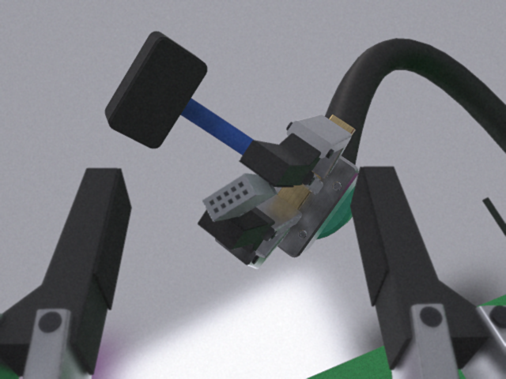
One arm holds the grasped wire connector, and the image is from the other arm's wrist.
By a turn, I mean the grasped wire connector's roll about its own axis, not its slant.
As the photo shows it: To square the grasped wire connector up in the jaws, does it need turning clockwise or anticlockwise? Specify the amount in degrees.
24.2° anticlockwise
